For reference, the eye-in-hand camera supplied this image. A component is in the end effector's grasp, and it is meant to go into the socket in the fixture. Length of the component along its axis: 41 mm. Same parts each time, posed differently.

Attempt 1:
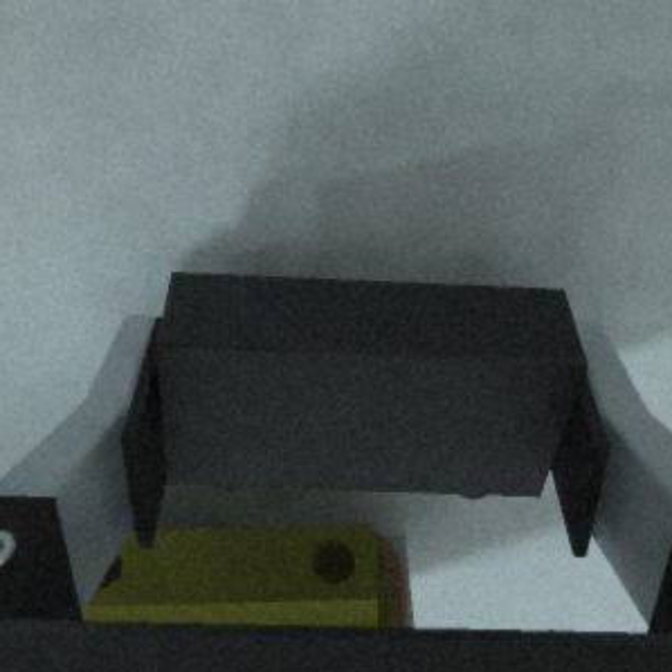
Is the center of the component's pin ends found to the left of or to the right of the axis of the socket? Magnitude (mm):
Right, 24.6 mm

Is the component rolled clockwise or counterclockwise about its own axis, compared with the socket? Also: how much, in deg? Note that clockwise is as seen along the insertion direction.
0°

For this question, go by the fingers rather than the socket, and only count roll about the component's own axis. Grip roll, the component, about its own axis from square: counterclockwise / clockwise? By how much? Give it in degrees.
Counterclockwise, 1°

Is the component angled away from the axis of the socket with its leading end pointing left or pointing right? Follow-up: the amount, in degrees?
Left, 4°

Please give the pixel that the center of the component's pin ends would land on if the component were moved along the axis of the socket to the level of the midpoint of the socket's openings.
(351, 543)

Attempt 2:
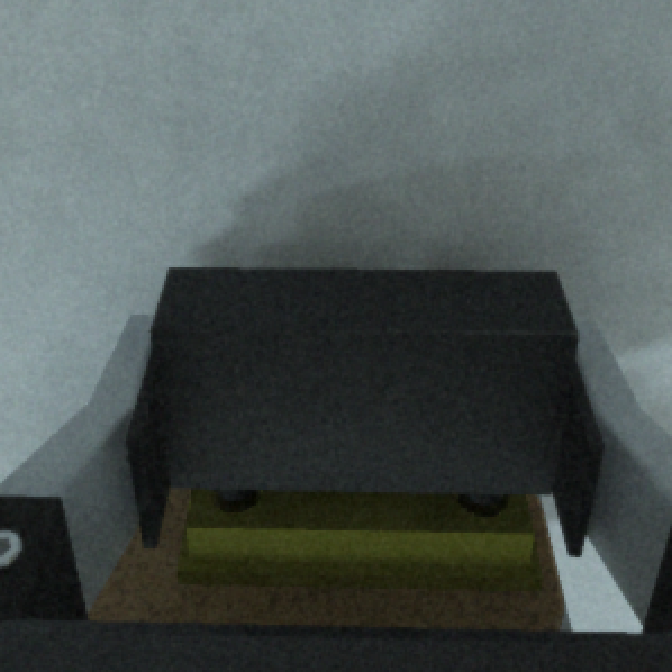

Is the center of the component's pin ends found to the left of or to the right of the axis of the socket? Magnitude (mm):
0.0 mm

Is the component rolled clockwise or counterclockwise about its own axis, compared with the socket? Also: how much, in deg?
0°

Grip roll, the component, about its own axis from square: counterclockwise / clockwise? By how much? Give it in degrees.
0°

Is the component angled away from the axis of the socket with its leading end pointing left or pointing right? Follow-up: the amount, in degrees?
0°

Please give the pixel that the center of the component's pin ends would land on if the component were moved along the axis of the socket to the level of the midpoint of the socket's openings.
(358, 492)

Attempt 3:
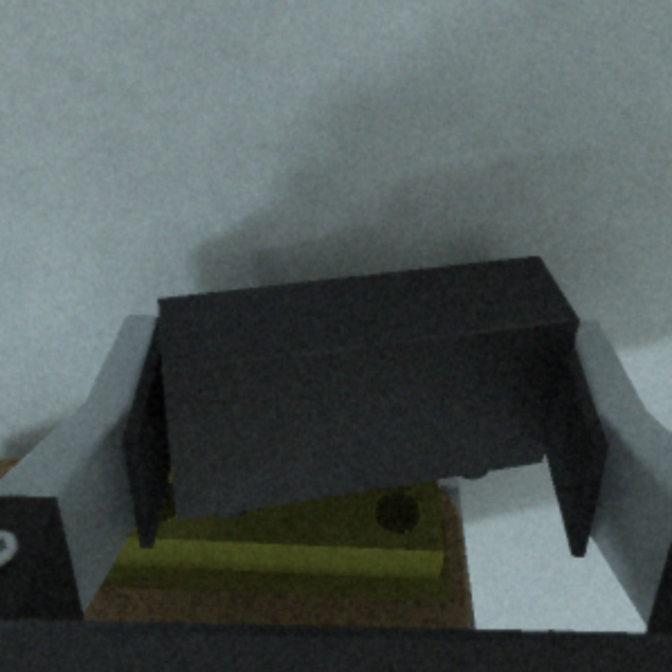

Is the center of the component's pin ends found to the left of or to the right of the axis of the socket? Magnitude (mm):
Right, 12.7 mm

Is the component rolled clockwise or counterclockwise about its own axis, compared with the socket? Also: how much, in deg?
Counterclockwise, 13°

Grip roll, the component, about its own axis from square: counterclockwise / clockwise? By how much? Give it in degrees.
Counterclockwise, 13°

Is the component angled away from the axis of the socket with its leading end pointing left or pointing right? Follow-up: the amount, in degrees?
0°

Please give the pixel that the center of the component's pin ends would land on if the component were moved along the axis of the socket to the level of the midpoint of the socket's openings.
(351, 509)

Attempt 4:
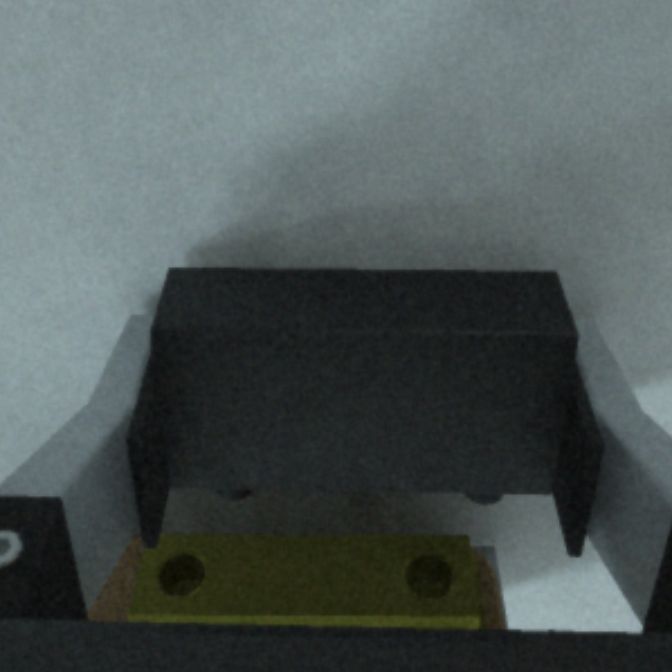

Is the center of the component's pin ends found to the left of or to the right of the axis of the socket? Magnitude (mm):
Right, 9.8 mm

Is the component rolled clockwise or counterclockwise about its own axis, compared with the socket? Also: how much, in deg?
0°

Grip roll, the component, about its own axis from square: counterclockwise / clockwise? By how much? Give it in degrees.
0°

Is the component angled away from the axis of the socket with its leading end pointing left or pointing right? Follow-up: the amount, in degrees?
Left, 1°

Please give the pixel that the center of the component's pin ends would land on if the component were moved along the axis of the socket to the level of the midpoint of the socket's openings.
(359, 531)

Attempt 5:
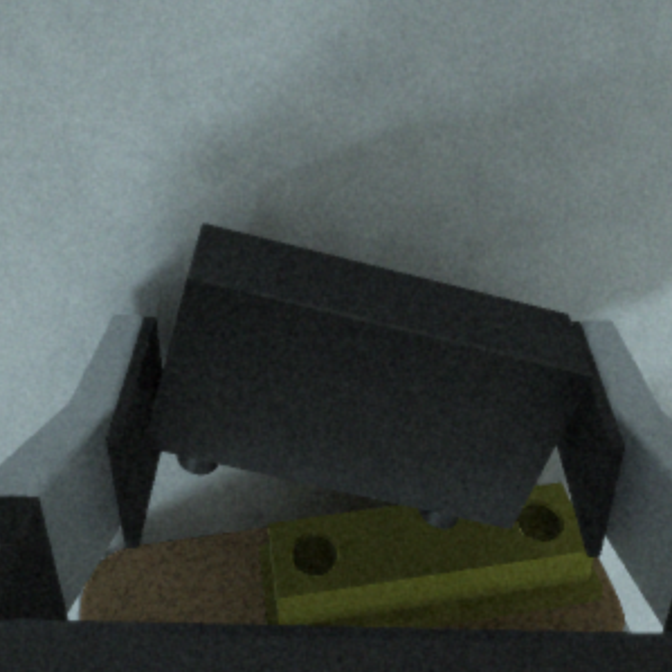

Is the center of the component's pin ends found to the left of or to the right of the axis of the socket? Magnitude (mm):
Left, 19.5 mm

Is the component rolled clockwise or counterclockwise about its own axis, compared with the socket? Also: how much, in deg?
Clockwise, 11°

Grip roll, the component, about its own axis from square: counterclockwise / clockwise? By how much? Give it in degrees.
0°

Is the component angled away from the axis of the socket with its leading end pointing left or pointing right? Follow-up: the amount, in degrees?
Left, 16°

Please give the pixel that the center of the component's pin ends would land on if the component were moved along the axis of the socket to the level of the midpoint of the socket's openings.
(319, 553)

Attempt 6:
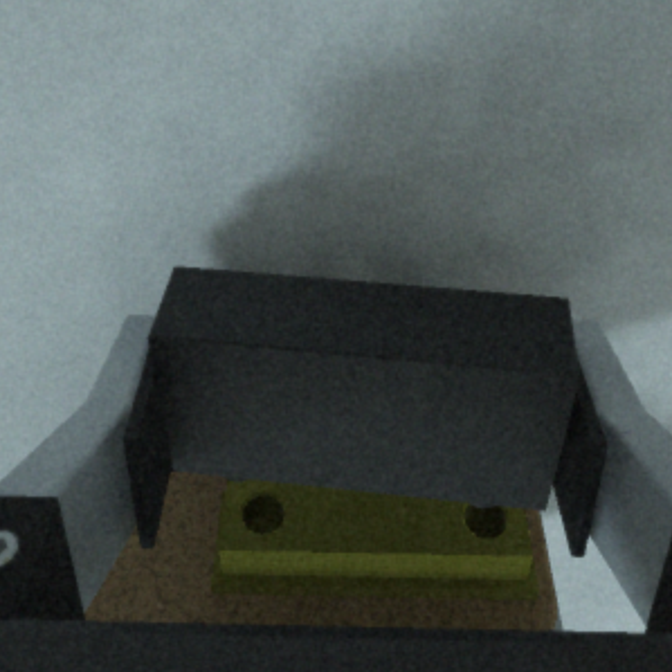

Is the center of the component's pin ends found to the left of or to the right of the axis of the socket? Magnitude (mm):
Left, 3.1 mm

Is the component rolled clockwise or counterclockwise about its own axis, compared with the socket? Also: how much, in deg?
Clockwise, 6°

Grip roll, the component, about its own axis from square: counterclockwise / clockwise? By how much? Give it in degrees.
Clockwise, 6°

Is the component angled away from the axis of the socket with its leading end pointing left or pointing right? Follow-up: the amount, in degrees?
0°

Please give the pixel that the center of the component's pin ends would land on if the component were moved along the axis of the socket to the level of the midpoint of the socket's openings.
(357, 532)

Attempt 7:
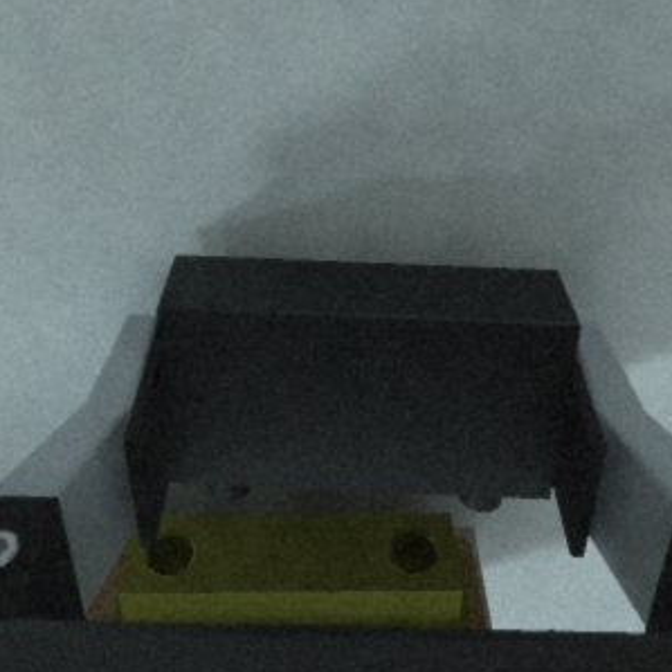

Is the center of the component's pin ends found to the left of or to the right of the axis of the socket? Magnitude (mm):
Right, 10.9 mm

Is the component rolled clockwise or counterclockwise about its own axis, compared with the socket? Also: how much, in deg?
Clockwise, 2°

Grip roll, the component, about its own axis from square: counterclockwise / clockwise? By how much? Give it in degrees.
0°

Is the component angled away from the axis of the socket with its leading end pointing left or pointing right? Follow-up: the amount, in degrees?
Left, 2°

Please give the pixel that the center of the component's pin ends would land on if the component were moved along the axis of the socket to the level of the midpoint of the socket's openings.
(353, 539)

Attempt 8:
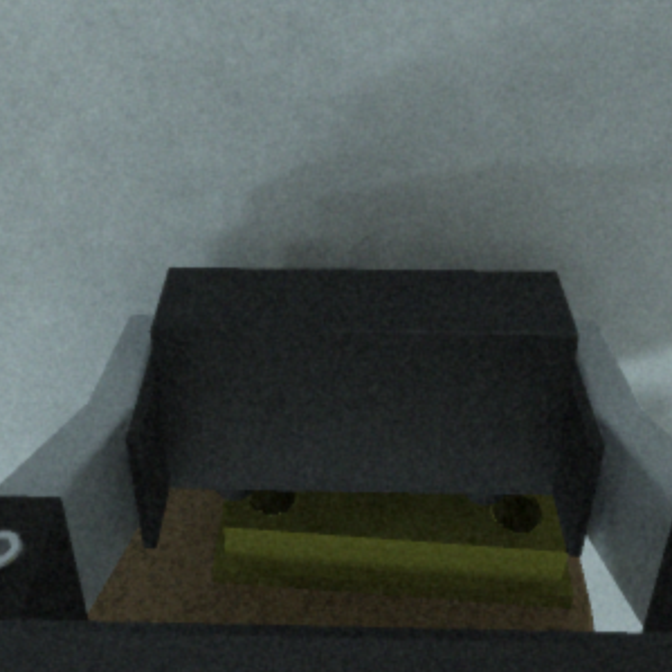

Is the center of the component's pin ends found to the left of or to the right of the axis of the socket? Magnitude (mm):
Left, 6.3 mm

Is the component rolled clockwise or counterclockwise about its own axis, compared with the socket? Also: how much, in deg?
Counterclockwise, 2°

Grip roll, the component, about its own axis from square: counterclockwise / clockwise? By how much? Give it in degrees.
0°

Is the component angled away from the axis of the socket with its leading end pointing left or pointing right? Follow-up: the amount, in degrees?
Right, 2°

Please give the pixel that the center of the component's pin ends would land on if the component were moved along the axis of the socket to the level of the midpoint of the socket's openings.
(357, 502)
